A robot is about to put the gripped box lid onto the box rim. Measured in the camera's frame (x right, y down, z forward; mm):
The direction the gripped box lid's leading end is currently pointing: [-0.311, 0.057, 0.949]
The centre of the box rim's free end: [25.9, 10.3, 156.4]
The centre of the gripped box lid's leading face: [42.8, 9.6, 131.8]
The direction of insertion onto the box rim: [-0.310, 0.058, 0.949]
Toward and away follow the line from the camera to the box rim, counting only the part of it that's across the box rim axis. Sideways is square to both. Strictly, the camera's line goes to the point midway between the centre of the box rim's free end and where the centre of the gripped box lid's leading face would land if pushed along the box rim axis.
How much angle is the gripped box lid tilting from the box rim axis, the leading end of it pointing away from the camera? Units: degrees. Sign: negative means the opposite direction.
0
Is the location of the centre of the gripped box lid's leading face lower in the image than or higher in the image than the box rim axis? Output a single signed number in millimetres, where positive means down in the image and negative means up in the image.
+0.6
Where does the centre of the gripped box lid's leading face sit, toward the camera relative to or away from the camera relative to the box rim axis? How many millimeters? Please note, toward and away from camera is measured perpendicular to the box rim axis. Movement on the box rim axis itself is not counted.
away, 8.5 mm
